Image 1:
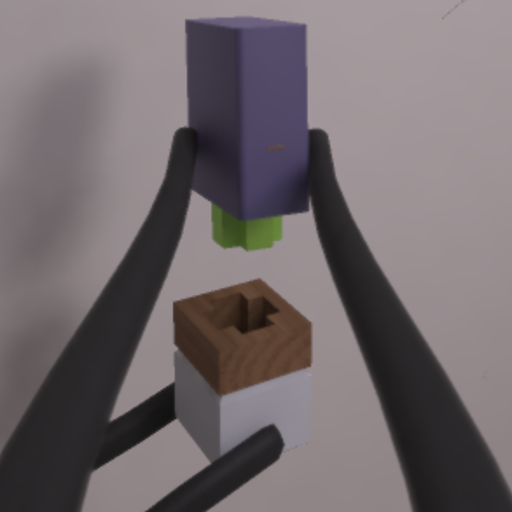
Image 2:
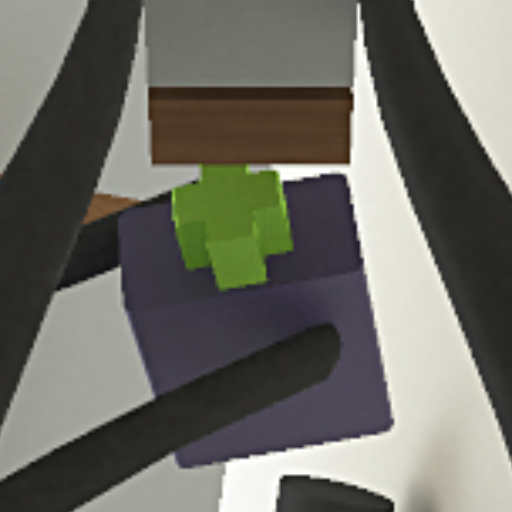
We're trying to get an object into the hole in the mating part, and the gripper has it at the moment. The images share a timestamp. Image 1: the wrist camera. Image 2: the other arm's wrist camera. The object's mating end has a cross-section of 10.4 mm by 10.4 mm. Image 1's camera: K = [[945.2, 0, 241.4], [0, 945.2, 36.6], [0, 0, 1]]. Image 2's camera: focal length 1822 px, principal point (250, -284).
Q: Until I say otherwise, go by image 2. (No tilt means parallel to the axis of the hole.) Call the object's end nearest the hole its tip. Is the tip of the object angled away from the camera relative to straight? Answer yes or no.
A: no
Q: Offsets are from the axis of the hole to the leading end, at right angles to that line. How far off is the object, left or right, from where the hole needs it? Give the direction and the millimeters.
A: 2.3 mm left
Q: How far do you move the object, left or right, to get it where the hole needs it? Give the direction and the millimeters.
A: 2.3 mm right
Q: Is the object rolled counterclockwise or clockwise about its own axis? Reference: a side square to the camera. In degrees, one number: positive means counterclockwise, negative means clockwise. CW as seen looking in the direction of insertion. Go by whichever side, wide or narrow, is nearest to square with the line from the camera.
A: 6
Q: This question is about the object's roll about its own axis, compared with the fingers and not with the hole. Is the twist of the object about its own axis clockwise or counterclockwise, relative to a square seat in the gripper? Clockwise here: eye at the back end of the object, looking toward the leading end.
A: counterclockwise
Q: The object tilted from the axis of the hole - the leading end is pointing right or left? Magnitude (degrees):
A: 9° left
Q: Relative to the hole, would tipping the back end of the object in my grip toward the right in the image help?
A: No
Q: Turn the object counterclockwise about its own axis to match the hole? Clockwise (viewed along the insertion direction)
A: yes
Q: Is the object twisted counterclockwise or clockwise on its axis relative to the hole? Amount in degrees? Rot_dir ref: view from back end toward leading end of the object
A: 6° clockwise
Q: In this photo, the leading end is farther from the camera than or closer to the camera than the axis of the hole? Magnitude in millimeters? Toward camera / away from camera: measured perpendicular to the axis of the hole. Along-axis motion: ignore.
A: 0.1 mm closer
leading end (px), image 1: (247, 240)
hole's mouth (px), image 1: (241, 312)
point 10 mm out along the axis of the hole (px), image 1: (241, 257)
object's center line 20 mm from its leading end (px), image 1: (244, 118)
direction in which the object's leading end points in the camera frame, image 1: [0.02, 1.00, 0.09]
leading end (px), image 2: (226, 196)
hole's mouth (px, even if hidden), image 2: (250, 91)
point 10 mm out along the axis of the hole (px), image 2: (250, 166)
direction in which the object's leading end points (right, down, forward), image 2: [-0.15, -0.78, -0.61]
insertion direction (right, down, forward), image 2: [0.00, -0.82, -0.57]
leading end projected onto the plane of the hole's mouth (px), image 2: (225, 92)
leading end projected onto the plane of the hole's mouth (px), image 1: (247, 319)
